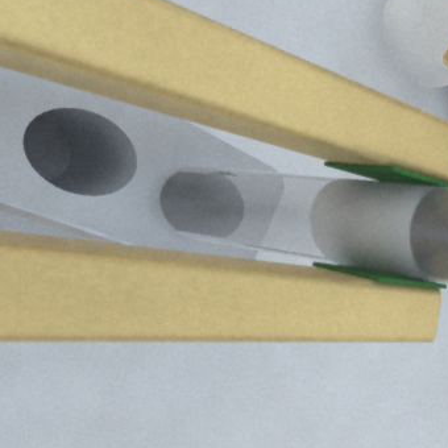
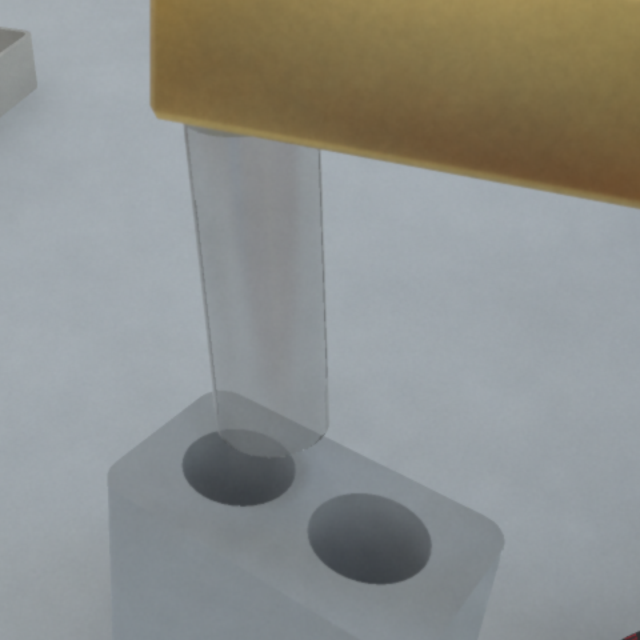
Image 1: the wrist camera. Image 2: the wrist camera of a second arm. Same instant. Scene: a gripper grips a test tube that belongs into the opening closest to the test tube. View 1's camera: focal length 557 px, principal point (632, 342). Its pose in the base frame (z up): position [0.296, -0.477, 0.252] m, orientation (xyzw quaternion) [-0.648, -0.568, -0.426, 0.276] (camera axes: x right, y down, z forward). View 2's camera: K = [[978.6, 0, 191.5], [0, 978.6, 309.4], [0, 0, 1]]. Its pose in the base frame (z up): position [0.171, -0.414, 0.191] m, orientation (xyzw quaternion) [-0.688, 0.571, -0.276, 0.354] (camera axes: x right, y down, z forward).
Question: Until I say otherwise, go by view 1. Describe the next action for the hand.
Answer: Swing the test tube's back end 7 deg nearer to the camera, pivoting on its tip. Shift the test tube 6 mm further from the camera. Then slide it straight in.
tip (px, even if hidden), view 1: (199, 203)
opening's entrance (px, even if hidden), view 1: (204, 205)
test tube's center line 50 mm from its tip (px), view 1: (327, 220)
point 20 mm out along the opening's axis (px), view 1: (238, 210)
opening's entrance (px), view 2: (238, 465)
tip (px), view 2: (273, 424)
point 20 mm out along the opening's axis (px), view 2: (244, 379)
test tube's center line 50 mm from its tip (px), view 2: (254, 159)
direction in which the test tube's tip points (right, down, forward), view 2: [0.10, 0.85, 0.52]
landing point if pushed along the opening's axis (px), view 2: (268, 475)
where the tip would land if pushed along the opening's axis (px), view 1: (180, 200)
